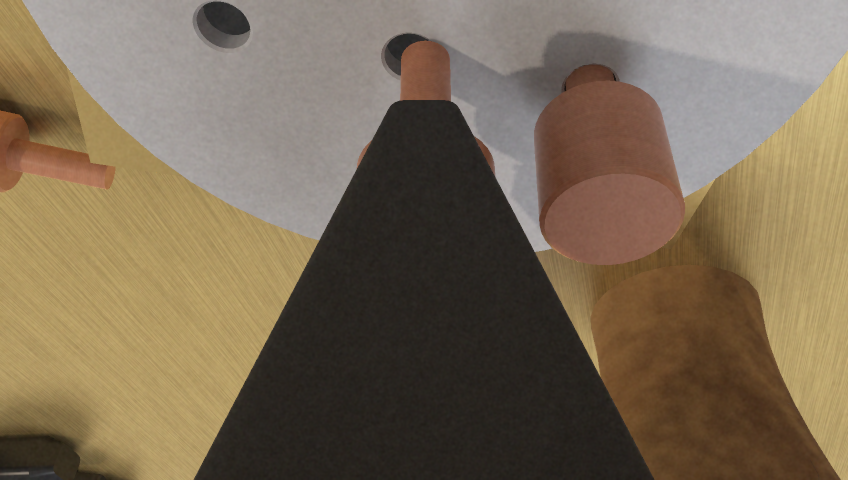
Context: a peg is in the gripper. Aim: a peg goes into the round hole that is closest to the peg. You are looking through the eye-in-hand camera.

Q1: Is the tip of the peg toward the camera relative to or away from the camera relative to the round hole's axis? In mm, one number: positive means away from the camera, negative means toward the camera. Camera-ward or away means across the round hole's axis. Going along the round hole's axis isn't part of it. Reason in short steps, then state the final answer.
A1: Tip at [425, 60], round hole at [410, 58]
Gap along the axis ≈ 0.5 mm
Pushed straight in, it lands at [425, 57]
Its miss has a component of 2.1 px toward the camera
Scale that way ≈ 7.17 px/mm
Offset = 2.1 / 7.17 = 0.3 mm
Final answer: -0.3
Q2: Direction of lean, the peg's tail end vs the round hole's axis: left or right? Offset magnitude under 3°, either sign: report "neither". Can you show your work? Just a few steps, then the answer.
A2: Tip at [425, 60]
10 mm back along its center line: [425, 120]
If it were straight, that would be at [420, 113]
The difference has a component of 6.1 px right
At about 9.13 px/mm, that's 6.1 / 9.13 = 0.7 mm
Its tail end leans asin(0.7 / 10) = 4° that way, so its tip points left
Final answer: right
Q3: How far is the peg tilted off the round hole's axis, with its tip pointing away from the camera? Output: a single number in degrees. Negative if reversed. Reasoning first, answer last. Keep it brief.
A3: If it were straight, the peg would be seen about 34° from end-on
It's seen about 40° from end-on
Its tail end leans 40 - 34 = 6° away from the camera, so its tip points toward the camera
Final answer: -6
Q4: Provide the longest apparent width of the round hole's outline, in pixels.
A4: 52 px
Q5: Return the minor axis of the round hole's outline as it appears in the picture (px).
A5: 44 px
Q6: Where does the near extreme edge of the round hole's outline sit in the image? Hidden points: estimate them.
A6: [412, 35]
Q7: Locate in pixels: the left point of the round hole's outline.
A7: [384, 55]
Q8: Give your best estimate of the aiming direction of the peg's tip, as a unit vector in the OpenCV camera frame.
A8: [0.00, -0.81, 0.59]
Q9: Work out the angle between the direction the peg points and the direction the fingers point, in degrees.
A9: 0°
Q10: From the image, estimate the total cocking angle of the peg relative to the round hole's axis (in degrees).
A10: 7°
